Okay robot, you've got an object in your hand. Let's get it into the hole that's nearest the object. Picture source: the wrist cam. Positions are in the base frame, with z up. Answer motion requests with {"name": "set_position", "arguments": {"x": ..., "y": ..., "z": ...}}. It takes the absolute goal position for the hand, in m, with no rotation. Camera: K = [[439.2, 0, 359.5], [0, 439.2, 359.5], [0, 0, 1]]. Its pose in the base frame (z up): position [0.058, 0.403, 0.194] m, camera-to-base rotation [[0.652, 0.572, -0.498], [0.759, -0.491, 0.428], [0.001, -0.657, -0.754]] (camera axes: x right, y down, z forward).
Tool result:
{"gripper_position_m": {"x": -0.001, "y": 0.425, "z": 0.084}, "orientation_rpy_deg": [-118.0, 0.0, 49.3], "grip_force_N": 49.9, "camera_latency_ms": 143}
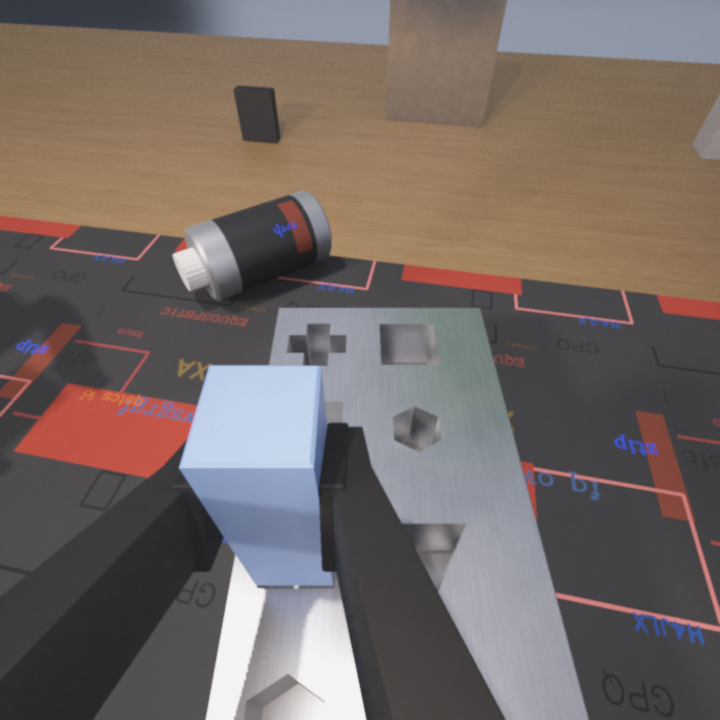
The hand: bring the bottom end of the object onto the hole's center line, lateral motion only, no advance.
{"name": "set_position", "arguments": {"x": -0.001, "y": 0.425, "z": 0.084}}
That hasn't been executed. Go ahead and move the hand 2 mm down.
{"name": "set_position", "arguments": {"x": -0.001, "y": 0.425, "z": 0.082}}
